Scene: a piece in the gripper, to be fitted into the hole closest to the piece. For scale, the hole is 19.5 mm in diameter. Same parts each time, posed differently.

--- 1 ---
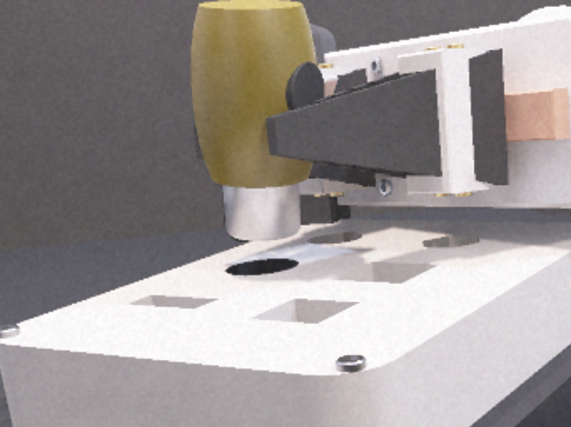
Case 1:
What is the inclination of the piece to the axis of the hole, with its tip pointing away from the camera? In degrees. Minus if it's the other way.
6

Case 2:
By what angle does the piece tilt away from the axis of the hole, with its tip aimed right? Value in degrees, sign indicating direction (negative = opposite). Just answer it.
-4

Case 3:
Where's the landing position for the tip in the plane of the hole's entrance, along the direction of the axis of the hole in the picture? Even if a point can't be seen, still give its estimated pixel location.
(268, 267)

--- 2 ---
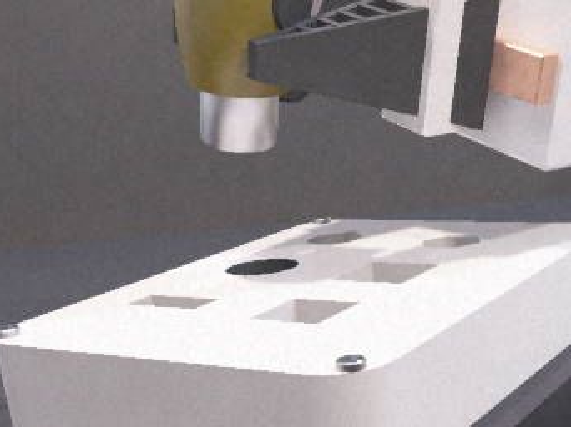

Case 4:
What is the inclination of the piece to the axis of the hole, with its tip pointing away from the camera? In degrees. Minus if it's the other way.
13

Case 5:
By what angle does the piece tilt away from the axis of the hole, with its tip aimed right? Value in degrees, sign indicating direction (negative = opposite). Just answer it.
-8

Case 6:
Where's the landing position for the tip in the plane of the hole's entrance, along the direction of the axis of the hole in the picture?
(255, 267)

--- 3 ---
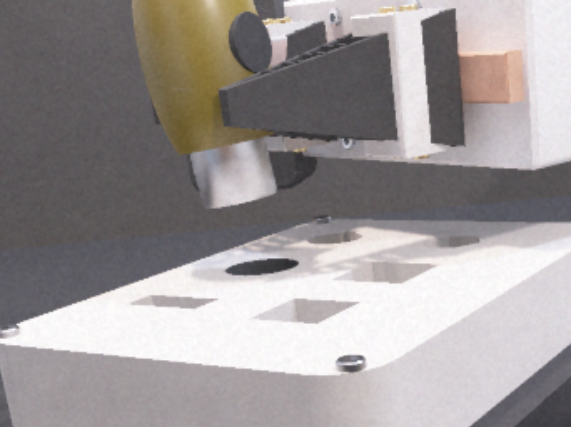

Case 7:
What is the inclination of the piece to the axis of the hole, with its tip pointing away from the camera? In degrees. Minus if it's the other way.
-3

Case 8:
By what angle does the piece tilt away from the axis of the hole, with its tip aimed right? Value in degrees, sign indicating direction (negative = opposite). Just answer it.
7

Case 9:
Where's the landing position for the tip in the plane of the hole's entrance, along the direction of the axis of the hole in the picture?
(250, 269)

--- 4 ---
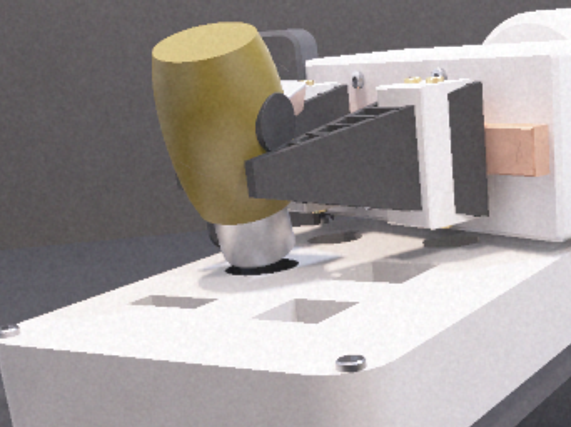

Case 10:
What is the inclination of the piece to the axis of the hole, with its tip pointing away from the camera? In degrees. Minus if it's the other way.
17

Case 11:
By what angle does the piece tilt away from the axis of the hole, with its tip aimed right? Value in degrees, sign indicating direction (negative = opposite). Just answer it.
7

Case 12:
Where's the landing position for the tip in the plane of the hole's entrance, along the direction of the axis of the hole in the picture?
(262, 266)
